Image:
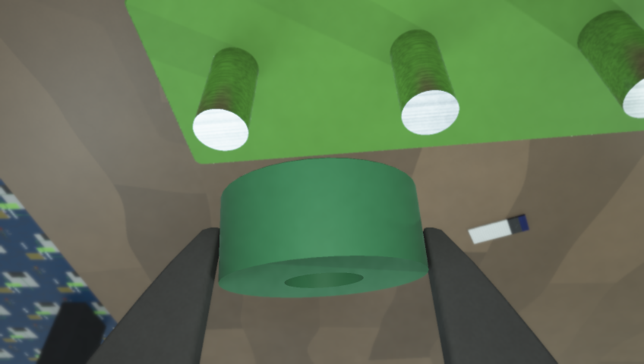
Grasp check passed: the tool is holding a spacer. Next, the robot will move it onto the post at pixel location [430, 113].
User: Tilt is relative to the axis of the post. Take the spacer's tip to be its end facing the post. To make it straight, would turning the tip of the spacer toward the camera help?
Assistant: No
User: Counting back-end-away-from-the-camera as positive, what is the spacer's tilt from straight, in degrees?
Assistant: 19.7 degrees
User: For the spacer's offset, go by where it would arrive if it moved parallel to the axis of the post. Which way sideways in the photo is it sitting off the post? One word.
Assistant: left
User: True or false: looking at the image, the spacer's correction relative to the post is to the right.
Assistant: True
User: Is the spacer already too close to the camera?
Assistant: Yes
